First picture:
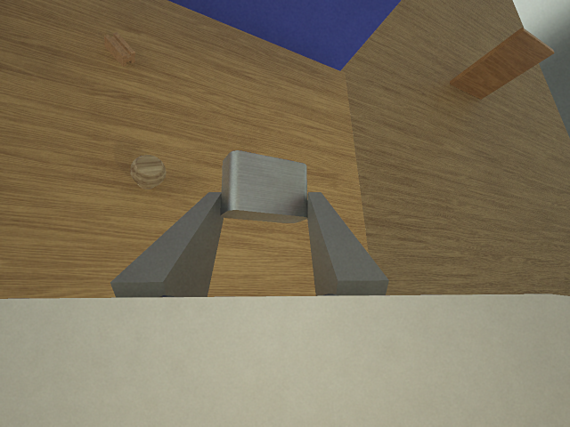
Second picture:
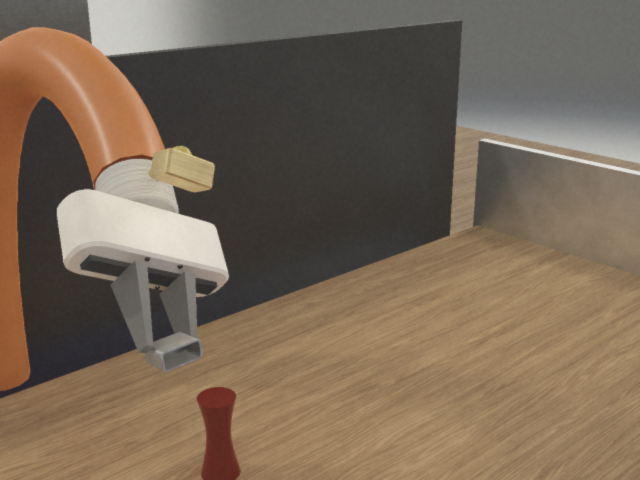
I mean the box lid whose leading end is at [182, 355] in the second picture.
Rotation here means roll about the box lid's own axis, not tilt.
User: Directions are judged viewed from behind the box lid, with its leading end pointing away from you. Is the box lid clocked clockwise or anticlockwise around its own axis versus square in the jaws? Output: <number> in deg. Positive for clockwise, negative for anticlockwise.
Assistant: 26
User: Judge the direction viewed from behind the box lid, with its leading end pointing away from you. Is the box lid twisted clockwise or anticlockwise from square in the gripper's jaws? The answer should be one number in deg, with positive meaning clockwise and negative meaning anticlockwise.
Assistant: 26
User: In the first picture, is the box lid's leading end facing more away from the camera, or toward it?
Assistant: away
